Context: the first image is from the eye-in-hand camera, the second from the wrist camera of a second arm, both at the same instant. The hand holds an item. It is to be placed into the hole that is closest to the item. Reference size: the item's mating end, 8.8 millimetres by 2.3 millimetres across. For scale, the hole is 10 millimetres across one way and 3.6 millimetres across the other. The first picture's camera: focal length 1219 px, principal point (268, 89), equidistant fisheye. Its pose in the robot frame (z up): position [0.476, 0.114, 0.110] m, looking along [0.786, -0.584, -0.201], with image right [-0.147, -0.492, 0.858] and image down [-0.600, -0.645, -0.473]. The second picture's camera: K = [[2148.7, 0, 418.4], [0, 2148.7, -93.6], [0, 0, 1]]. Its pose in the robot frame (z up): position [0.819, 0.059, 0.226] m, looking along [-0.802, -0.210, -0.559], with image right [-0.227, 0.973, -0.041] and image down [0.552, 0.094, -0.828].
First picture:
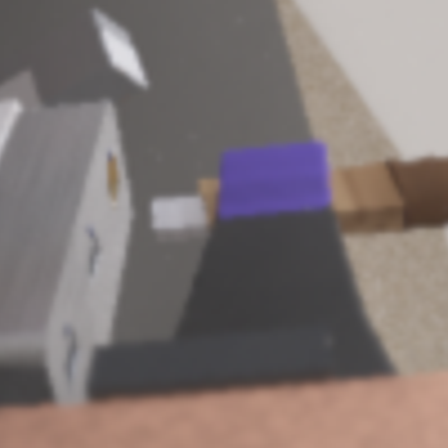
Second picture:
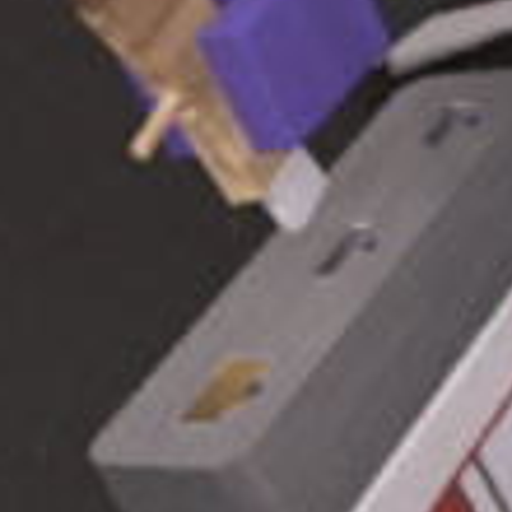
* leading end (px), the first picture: (155, 220)
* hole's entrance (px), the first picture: (95, 258)
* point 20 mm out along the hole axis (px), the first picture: (214, 247)
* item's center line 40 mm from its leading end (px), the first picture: (388, 196)
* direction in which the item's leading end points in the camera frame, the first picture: [-0.99, 0.09, -0.14]
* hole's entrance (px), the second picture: (341, 247)
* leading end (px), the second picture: (308, 206)
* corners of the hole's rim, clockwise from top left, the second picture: (350, 224), (371, 224), (332, 271), (311, 271)
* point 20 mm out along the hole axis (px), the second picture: (277, 122)
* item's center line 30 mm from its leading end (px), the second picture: (171, 34)
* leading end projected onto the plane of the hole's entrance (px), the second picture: (341, 271)
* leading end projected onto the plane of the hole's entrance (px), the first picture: (95, 226)
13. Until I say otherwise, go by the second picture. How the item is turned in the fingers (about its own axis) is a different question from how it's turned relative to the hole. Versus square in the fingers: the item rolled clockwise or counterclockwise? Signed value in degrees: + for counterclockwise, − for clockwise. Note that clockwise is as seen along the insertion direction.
6.2
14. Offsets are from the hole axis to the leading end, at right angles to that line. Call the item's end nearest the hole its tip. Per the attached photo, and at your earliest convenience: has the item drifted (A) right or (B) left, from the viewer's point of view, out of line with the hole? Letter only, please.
B
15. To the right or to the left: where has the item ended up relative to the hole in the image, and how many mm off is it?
To the left, 1 mm
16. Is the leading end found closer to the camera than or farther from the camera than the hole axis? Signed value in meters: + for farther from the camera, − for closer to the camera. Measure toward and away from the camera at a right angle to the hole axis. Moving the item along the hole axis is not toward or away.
-0.006
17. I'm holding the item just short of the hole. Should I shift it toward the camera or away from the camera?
I should shift it away from the camera.
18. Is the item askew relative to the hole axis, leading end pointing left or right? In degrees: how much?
right, 10.0°
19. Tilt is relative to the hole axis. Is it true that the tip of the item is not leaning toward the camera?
Yes
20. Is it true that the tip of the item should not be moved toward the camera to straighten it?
No
